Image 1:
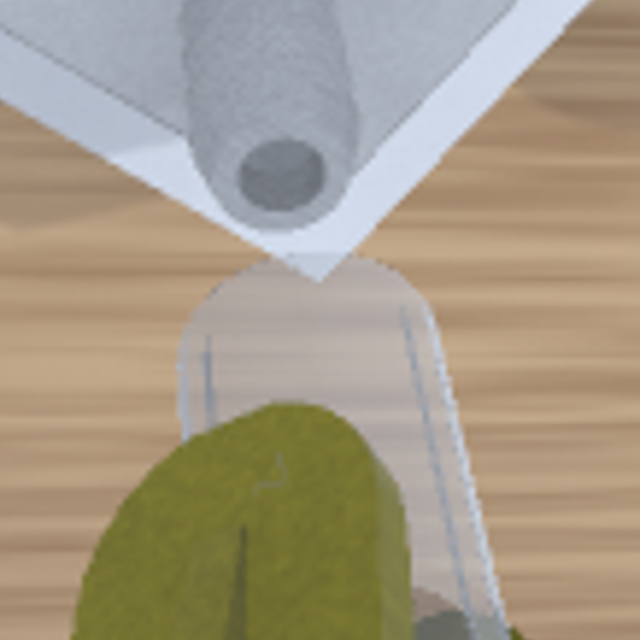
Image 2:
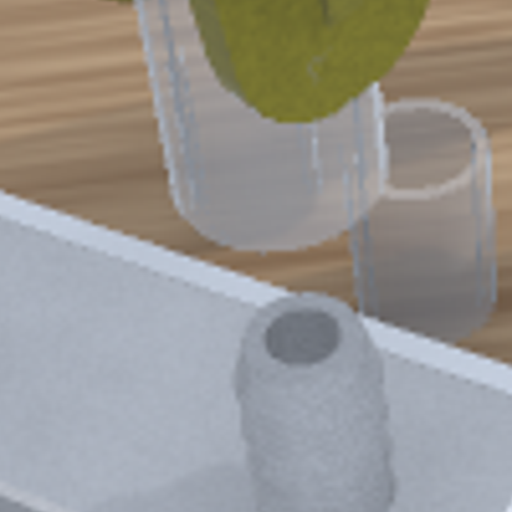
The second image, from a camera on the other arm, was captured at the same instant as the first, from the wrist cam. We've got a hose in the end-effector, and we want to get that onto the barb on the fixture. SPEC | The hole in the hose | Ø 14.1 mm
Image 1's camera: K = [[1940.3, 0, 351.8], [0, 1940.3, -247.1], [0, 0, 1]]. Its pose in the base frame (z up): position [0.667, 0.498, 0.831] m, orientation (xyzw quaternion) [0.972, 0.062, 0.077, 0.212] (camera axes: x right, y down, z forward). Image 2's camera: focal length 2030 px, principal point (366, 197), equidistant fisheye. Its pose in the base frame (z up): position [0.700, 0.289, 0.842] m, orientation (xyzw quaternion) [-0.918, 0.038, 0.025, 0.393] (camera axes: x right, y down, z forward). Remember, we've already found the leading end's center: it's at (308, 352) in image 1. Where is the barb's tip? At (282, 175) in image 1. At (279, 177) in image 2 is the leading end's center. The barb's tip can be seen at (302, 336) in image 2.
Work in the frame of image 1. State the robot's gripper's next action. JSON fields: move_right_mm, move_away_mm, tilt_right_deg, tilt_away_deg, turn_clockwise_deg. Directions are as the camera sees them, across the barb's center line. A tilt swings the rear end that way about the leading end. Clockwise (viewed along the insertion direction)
{"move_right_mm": 0.0, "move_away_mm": 0.0, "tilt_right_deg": 0, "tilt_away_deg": 0, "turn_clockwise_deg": 0}
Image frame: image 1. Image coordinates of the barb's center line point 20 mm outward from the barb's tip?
(309, 361)
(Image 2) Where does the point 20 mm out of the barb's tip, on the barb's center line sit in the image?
(278, 170)
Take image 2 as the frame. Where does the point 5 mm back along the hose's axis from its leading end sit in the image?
(272, 131)
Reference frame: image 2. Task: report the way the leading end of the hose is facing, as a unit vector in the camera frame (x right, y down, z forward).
[0.08, 0.72, 0.69]
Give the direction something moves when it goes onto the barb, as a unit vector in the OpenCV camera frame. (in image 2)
[0.08, 0.72, 0.69]
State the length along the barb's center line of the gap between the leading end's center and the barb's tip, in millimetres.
19.2
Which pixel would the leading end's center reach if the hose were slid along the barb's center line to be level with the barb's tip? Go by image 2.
(302, 336)
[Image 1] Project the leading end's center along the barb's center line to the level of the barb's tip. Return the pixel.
(282, 175)
